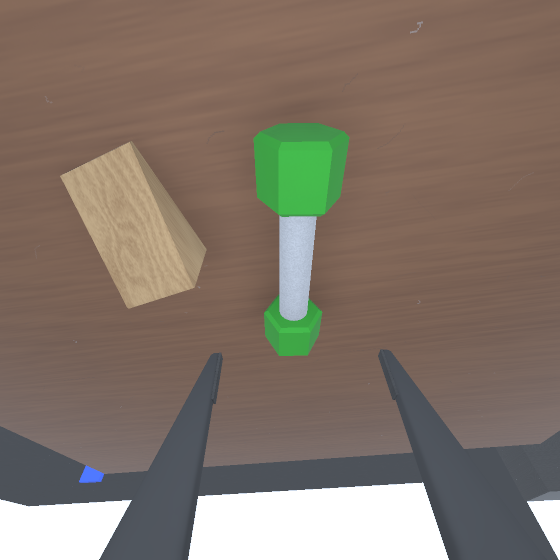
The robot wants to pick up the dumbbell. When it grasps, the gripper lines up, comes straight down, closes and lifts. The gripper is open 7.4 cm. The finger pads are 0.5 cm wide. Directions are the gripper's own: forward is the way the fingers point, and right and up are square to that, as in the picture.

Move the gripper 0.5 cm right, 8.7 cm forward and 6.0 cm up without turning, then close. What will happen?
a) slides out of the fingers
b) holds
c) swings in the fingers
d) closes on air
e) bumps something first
c

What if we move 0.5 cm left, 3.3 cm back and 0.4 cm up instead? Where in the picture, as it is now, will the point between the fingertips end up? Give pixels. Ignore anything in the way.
[295, 425]

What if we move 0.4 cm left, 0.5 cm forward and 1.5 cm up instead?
[293, 326]

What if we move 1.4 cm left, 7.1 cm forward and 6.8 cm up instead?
[268, 154]

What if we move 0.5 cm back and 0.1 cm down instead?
[302, 364]
